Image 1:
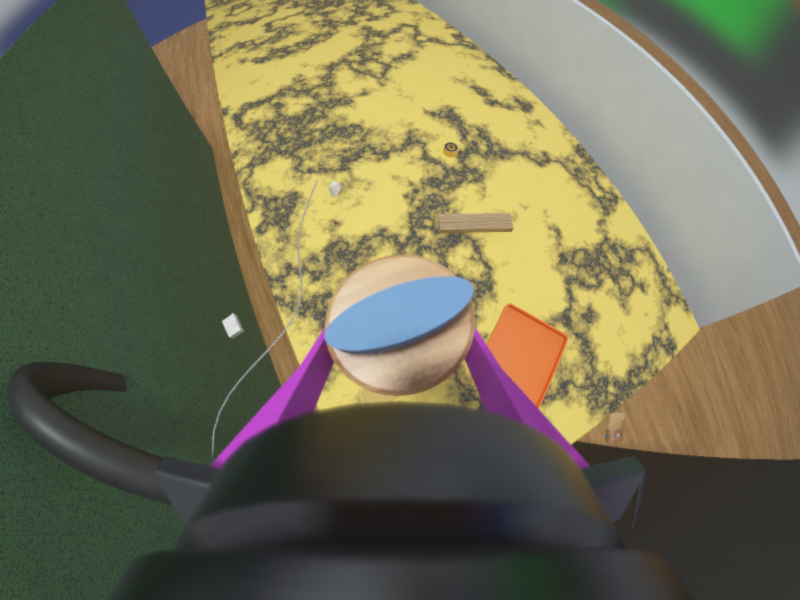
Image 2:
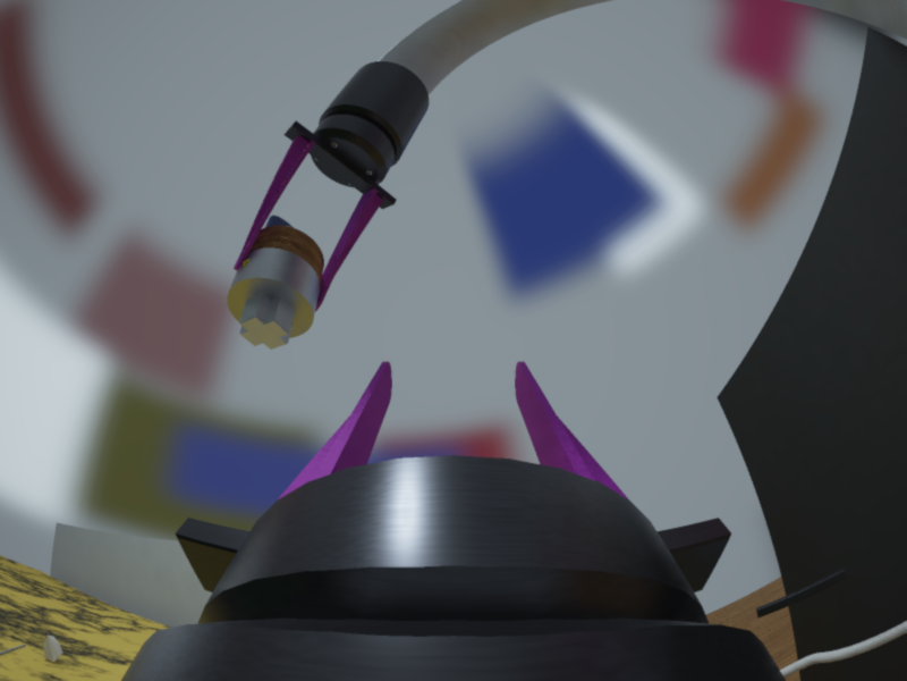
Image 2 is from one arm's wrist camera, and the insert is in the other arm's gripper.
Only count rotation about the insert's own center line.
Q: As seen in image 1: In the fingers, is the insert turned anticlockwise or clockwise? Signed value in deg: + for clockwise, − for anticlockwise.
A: -20.2
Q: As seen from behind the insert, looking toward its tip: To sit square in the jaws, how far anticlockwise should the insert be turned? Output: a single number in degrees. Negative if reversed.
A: -20.2
